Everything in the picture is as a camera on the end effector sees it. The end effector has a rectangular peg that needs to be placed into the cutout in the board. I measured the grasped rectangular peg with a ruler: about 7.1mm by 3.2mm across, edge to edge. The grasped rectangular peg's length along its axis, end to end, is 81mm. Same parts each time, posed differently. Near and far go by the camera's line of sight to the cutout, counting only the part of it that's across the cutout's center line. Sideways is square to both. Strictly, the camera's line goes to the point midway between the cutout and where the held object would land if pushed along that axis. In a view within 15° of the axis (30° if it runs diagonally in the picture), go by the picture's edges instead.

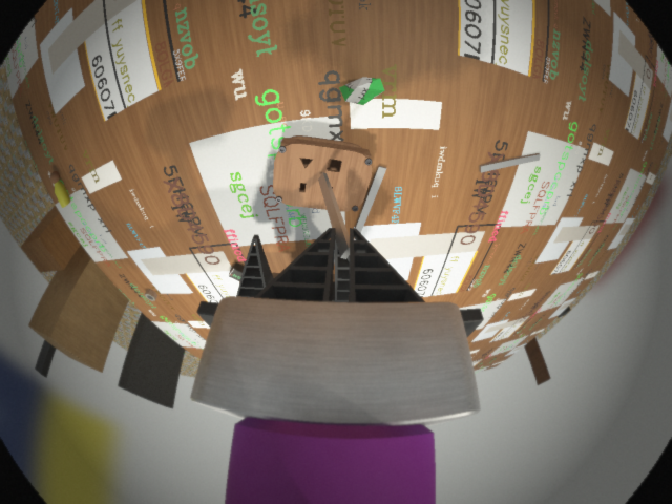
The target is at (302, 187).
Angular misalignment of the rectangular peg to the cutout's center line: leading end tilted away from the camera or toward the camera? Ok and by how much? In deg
1° away
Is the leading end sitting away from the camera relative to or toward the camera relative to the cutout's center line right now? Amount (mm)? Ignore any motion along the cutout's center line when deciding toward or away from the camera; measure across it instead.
13.2 mm toward
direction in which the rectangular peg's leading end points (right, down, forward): [-0.19, -0.70, 0.69]

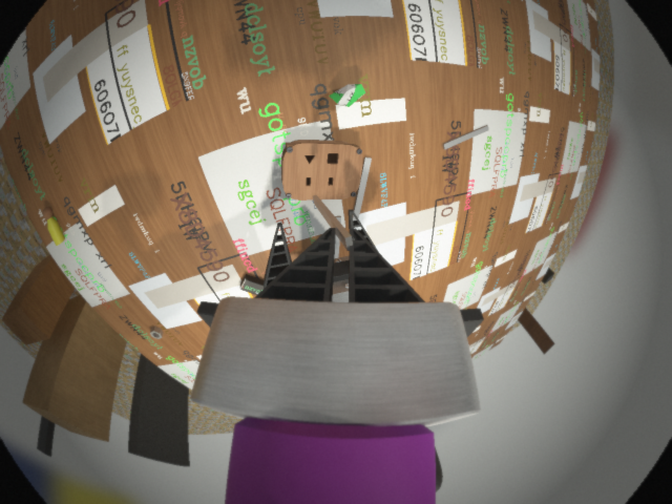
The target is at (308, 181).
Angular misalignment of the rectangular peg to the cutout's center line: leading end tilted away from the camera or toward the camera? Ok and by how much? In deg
8° away
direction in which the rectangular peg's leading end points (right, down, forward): [-0.27, -0.45, 0.85]

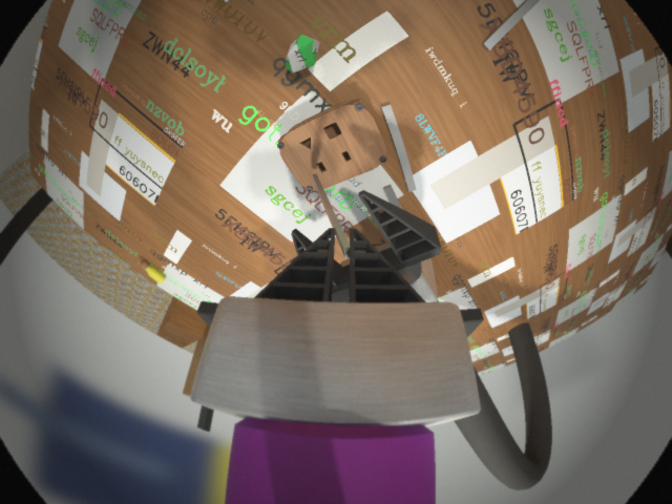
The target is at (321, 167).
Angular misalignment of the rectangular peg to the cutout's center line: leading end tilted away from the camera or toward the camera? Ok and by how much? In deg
5° away
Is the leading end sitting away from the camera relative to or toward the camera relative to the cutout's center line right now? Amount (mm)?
4.9 mm away
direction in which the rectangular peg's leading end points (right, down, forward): [-0.26, -0.68, 0.69]

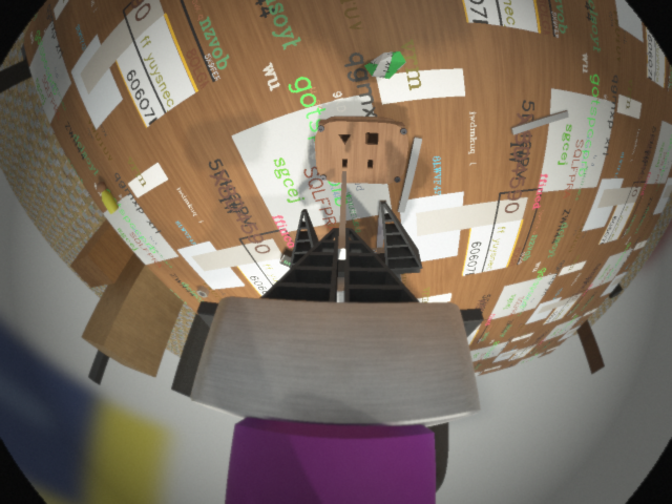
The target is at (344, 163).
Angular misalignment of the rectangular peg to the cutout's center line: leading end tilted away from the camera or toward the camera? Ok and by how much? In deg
0°
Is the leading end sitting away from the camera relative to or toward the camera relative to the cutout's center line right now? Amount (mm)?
0.0 mm
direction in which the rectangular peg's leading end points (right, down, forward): [0.04, -0.71, 0.70]

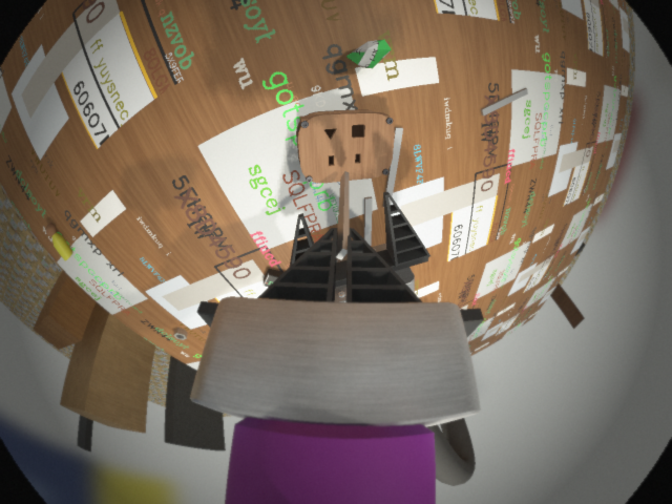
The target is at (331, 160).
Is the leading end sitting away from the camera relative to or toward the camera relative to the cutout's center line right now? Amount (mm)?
11.1 mm away
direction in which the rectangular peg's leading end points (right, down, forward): [0.04, -0.71, 0.70]

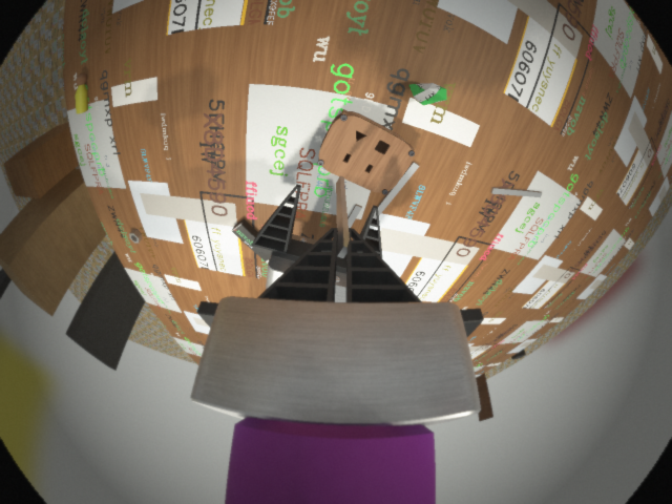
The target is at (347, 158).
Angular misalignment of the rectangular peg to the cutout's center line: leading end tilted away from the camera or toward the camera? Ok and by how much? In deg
2° away
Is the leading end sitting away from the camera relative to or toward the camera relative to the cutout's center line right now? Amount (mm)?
6.9 mm away
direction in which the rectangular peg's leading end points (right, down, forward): [-0.01, -0.67, 0.75]

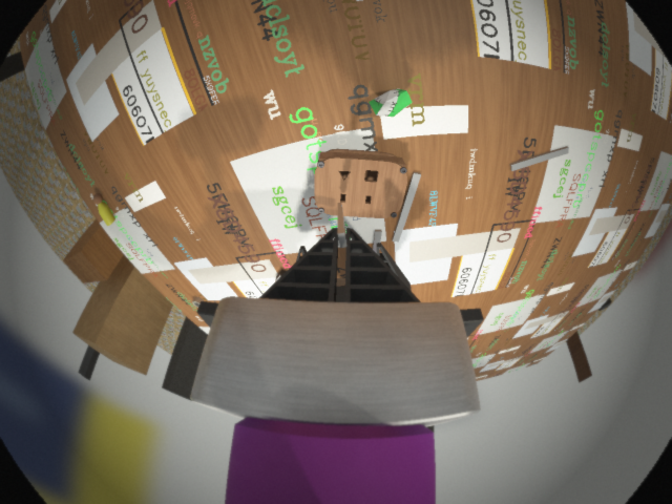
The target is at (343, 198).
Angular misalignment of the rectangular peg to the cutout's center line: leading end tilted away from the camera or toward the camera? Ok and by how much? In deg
24° away
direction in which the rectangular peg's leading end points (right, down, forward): [0.01, -0.37, 0.93]

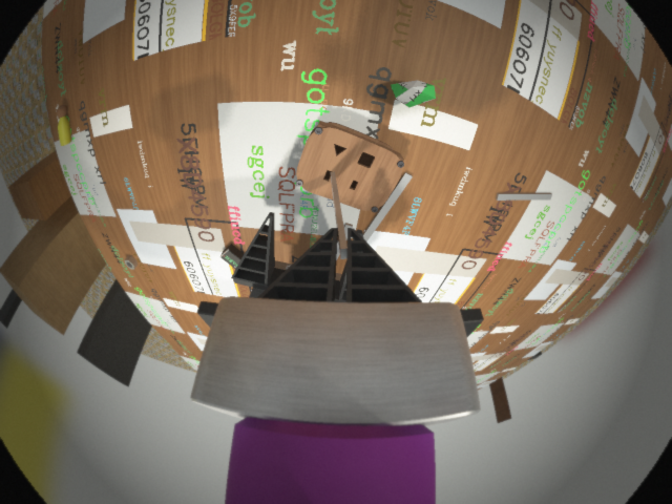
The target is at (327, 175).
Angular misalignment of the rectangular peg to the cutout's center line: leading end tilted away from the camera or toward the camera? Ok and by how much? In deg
1° toward
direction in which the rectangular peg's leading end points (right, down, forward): [-0.08, -0.70, 0.71]
